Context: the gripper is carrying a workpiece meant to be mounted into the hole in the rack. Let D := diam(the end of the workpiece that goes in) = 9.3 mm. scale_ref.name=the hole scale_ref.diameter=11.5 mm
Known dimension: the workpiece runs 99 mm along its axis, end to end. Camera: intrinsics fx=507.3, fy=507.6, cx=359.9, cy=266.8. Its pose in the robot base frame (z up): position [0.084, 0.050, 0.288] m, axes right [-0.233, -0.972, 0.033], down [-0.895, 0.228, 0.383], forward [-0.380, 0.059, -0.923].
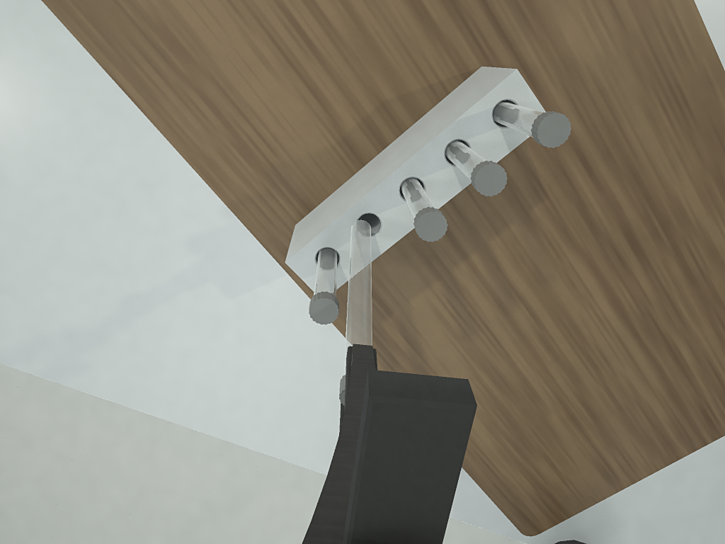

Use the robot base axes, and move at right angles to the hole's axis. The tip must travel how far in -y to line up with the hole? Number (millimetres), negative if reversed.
3.7
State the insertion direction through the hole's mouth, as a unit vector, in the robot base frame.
[0.00, 0.00, -1.00]
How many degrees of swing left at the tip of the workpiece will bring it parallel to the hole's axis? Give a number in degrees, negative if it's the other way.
4.3
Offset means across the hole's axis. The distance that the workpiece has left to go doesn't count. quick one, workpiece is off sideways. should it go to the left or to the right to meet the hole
to the right
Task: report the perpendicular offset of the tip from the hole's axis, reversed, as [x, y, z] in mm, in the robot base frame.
[-1.1, -3.7, 0.0]
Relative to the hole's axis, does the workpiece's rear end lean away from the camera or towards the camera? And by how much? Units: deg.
away, 13.4°
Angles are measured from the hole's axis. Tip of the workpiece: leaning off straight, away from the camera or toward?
Toward
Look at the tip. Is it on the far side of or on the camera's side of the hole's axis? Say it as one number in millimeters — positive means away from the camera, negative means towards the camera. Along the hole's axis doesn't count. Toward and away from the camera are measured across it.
-0.7
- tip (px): (361, 227)
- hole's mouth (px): (368, 225)
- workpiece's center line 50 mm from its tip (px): (359, 296)
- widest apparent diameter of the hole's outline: 24 px
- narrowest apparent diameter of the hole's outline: 23 px
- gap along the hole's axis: 4.2 mm
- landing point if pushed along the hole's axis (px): (360, 225)
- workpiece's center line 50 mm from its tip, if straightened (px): (365, 269)
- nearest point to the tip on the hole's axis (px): (369, 228)
